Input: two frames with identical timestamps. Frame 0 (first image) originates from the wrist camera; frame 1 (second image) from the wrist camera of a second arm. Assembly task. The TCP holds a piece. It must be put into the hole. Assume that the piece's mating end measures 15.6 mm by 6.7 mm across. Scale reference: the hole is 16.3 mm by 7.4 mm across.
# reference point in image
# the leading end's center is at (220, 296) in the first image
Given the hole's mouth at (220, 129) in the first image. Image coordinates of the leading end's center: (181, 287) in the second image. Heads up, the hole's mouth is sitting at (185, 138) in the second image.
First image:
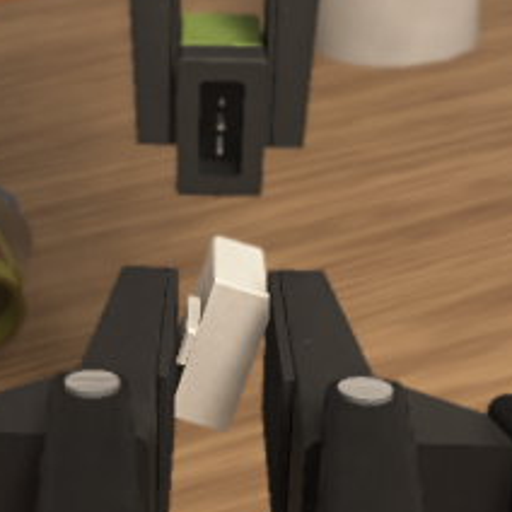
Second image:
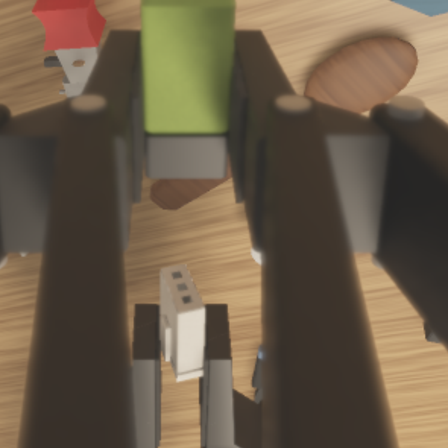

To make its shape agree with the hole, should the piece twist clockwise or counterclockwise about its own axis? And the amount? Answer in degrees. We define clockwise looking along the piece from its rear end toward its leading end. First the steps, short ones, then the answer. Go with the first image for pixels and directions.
Across its leading end, its midline runs from (195, 288) to (244, 303)
Matched to the hole, that would run from (194, 295) to (245, 297)
So it's rolled about 17° clockwise
So: Counterclockwise, 17°

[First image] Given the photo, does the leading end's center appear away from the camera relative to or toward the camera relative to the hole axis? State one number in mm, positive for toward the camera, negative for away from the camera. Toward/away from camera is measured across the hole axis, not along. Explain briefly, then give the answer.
The first image: leading end at (220, 296), hole at (220, 129)
The second image: leading end at (181, 287), hole at (185, 138)
Let g be the gap along the axis, d the offset away from the first image's camera, and s the offset to the right in the first image
s ≈ -0.6 mm
In the first image it looks 21.4 mm out along the axis: 0.29 g + 0.96 d = 21.4
In the second image it looks 35.0 mm out along the axis: 0.78 g - 0.62 d + 0.02 s = 35.0
Solving: g = 50.5 mm, d = 7.0 mm
So: -7.0

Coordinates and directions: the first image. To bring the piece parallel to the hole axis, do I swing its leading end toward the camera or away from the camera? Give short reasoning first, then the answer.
Leading end at (220, 296)
20 mm back along its center line: (221, 354)
If it were straight, that would be at (221, 369)
The difference has a component of 14.6 px toward the camera
At about 7.67 px/mm, that's 14.6 / 7.67 = 1.9 mm
Its rear end leans asin(1.9 / 20) = 5° that way, so its leading end points away from the camera
So: Toward

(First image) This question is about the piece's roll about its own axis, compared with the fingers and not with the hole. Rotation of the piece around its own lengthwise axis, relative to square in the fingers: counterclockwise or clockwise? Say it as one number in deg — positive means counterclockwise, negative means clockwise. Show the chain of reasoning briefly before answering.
Across its leading end, its midline runs from (195, 288) to (244, 303)
Square in the fingers, that would run from (194, 295) to (245, 297)
So it's rolled about 17° clockwise
So: -17
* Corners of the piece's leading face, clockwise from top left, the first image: (214, 234), (263, 249), (225, 356), (177, 341)
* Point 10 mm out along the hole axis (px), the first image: (221, 148)
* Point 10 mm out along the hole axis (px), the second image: (184, 178)
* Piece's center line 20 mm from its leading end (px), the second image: (181, 347)
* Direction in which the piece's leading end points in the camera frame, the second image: [0.00, -0.88, -0.48]
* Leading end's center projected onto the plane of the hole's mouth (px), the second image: (183, 116)
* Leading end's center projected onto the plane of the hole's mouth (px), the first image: (218, 170)
